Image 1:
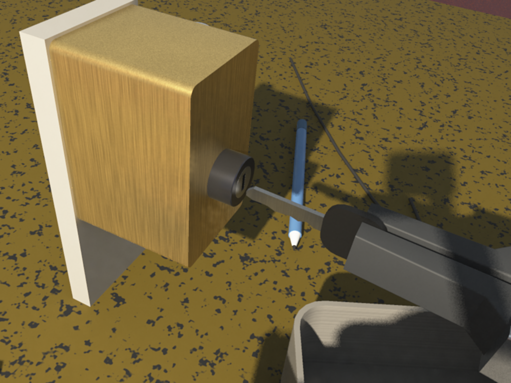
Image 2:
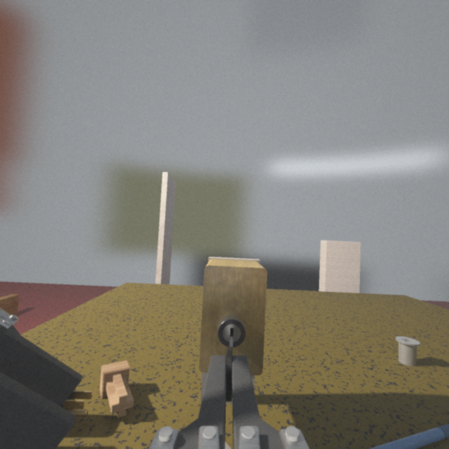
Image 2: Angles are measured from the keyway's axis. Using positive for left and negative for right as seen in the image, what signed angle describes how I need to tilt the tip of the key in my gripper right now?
2°
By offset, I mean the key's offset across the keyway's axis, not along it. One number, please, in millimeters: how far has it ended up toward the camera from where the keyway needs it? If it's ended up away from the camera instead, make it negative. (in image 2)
-4.2 mm
